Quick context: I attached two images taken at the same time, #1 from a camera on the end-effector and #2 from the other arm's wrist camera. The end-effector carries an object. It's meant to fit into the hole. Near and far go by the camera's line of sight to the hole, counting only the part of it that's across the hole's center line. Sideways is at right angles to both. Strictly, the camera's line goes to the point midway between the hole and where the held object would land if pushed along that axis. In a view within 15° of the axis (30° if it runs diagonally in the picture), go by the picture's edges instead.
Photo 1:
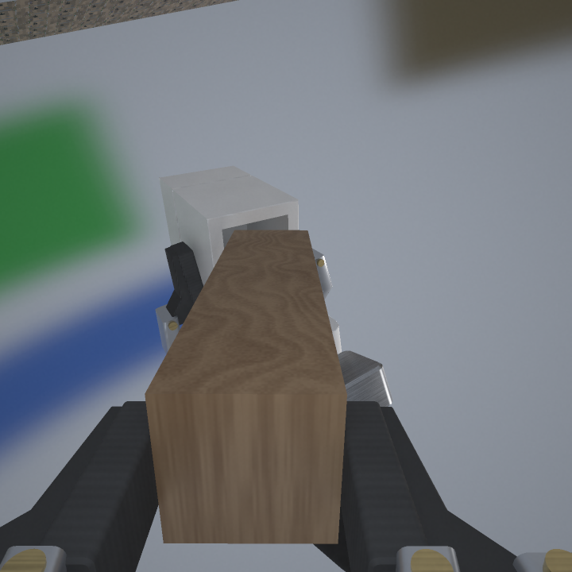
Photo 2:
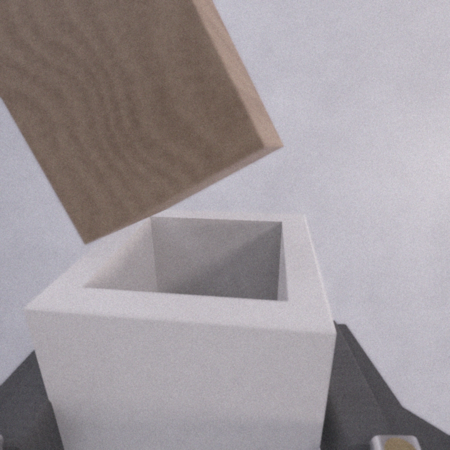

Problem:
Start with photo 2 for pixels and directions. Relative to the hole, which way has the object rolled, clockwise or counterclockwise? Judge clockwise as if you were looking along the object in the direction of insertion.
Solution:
Clockwise
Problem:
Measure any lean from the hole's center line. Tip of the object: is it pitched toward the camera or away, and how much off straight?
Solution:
Toward, 18°
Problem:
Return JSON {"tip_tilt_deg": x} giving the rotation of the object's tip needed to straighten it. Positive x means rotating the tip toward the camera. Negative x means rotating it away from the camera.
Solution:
{"tip_tilt_deg": -18}
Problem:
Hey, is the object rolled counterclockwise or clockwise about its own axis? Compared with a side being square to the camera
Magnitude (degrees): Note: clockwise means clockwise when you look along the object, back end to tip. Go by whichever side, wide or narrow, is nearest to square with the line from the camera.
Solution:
Clockwise, 20°
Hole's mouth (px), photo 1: [258, 254]
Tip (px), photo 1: [271, 265]
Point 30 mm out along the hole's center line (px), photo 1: [290, 281]
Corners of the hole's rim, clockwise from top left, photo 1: [221, 229], [288, 214], [289, 276], [229, 294]
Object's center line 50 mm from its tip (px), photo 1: [266, 307]
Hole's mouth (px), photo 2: [201, 248]
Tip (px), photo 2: [200, 187]
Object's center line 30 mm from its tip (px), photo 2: [123, 40]
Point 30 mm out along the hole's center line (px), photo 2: [195, 89]
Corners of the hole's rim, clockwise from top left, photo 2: [150, 216], [282, 221], [288, 301], [81, 287]
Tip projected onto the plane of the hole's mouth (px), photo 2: [202, 248]
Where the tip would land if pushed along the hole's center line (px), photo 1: [258, 254]
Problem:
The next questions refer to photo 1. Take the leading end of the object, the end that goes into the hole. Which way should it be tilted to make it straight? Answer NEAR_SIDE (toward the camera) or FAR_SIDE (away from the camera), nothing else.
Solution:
NEAR_SIDE
